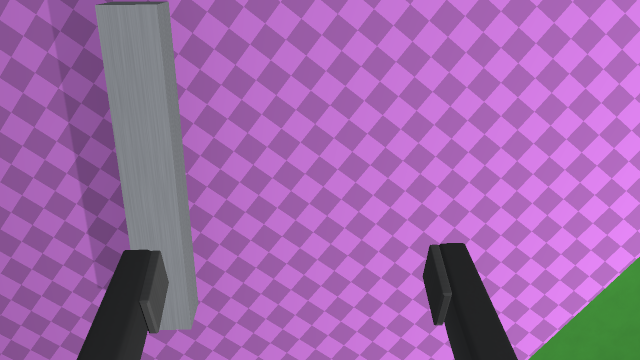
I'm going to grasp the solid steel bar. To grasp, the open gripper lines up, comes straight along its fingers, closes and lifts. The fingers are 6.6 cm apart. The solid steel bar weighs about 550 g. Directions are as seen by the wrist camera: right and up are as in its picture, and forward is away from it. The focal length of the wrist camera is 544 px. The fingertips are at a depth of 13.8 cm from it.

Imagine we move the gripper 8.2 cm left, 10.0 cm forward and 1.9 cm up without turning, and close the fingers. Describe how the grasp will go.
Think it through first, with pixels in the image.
Open fingertips: [42, 185] and [195, 183]
Their height above the table: 1.3 cm
Way in: clear.
The fingers overlap it by 1.1 cm from their tips.
Width at the pads: 2.3 cm
Once gripped, the pads press on it head-on.
Weight: about 550 g
Center of mass: [154, 177]
The pads can hold that.
Answer: It's held firmly, and lifts cleanly.

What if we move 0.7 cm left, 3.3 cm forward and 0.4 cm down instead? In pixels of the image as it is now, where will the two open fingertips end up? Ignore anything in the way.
[173, 262] and [383, 257]
